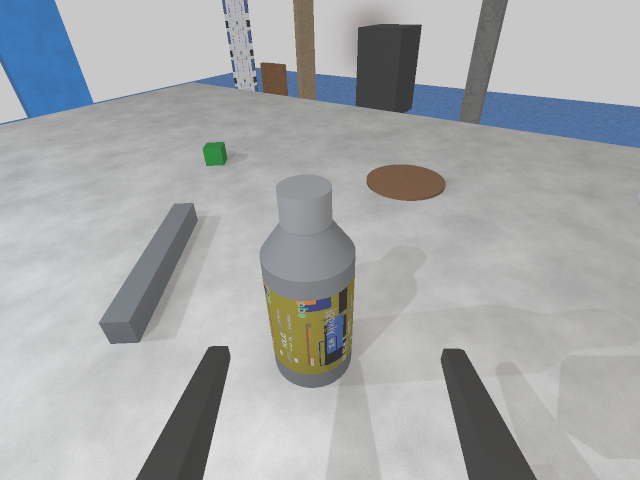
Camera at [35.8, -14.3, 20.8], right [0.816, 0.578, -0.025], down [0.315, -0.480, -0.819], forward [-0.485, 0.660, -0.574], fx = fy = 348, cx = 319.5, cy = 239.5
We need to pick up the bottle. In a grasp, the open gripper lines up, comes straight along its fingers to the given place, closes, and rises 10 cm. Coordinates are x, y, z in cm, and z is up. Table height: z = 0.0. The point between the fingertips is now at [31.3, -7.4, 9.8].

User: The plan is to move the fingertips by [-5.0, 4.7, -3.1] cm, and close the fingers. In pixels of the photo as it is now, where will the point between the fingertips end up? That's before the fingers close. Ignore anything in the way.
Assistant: [306, 290]

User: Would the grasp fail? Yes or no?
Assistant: No
